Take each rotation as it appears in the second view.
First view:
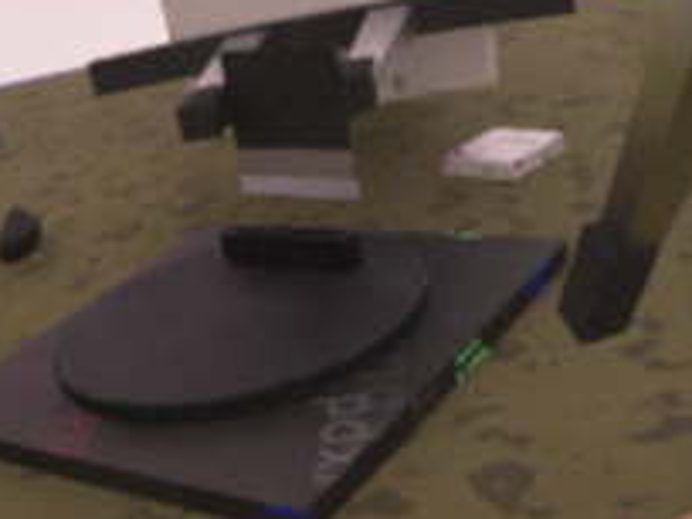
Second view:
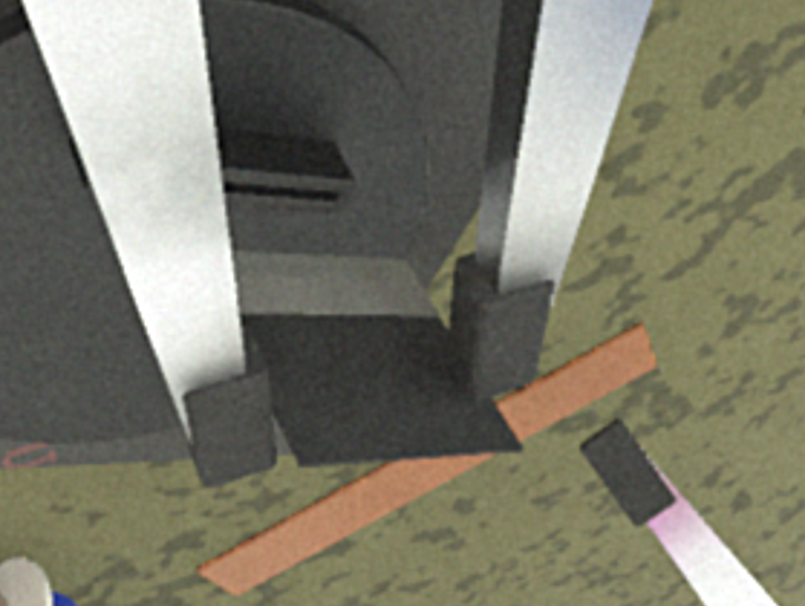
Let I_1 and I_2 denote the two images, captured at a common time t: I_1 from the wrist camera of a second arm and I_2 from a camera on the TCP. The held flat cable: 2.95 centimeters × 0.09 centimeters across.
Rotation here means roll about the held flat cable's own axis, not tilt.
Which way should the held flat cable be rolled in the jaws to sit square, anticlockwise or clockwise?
Anticlockwise
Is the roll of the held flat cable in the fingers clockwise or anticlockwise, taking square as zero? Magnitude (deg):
Clockwise, 27°
